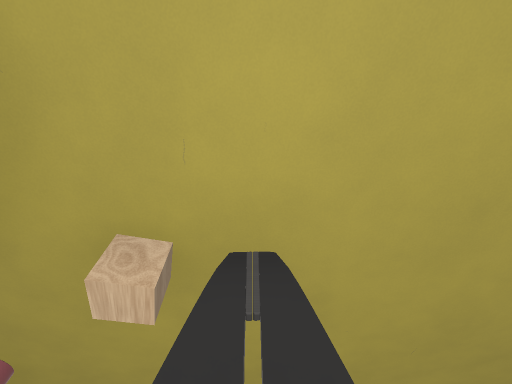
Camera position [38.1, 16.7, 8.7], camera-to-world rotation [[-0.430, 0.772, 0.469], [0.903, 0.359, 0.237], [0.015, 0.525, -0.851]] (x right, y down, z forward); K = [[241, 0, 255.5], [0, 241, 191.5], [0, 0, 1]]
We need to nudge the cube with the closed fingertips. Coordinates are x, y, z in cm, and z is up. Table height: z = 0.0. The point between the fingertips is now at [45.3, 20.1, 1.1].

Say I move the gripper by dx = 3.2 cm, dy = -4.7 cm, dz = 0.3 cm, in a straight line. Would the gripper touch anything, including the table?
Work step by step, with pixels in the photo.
Path of the gripper's tip: [252, 254] to [126, 276]
Height above the table: 1.1 cm to 1.5 cm
After 2.4 cm, a finger hits the cube at [153, 288].
Answer: Yes.

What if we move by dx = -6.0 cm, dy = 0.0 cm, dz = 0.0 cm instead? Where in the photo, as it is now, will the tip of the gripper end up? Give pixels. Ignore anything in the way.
[331, 133]
